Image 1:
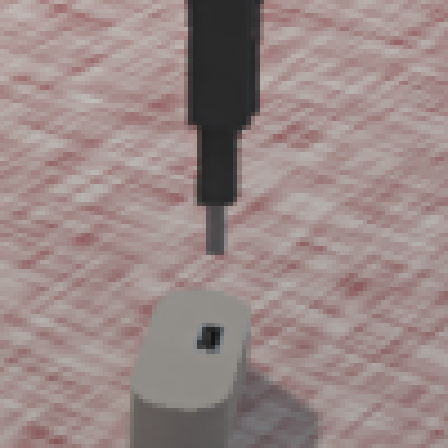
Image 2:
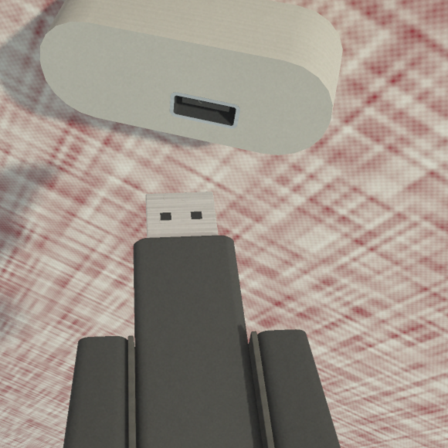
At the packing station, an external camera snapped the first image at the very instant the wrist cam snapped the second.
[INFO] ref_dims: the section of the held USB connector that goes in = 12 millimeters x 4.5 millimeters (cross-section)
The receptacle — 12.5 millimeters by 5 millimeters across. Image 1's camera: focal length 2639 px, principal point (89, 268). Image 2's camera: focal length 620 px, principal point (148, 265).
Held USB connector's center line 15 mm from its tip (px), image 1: (217, 188)
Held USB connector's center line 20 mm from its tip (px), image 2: (186, 291)
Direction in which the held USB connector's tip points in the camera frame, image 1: [-0.01, 0.98, 0.18]
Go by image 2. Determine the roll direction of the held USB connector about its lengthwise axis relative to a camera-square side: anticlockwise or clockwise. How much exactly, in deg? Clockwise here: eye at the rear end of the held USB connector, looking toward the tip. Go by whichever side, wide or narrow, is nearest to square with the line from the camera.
4° clockwise
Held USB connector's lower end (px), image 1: (216, 251)
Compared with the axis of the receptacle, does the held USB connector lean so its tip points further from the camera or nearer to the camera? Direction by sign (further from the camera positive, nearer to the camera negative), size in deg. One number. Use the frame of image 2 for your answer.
+8
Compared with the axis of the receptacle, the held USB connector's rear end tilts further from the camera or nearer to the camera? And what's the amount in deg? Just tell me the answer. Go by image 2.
8° nearer
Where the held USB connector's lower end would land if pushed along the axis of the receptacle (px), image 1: (210, 336)
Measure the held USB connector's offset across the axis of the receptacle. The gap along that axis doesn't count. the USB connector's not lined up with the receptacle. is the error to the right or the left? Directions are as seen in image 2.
to the right
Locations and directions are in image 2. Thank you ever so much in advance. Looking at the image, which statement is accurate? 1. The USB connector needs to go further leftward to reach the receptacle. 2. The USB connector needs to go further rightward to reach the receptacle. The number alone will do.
1
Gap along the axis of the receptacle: 23.4 mm
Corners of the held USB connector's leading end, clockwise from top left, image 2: (145, 193), (212, 190), (211, 207), (146, 210)
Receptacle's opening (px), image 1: (209, 338)
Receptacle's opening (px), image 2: (204, 110)
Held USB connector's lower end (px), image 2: (179, 200)
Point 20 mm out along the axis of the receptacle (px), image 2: (179, 185)
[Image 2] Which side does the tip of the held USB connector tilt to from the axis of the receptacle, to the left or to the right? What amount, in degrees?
16° left
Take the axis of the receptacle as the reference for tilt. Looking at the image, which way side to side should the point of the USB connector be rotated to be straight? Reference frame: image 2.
Right
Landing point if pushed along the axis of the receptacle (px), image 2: (208, 111)
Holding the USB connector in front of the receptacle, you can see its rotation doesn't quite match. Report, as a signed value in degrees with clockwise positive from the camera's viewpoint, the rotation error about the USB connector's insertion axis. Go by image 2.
-3 degrees
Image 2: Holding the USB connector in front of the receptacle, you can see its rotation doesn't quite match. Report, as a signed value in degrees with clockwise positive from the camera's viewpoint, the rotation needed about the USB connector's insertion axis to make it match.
+3 degrees
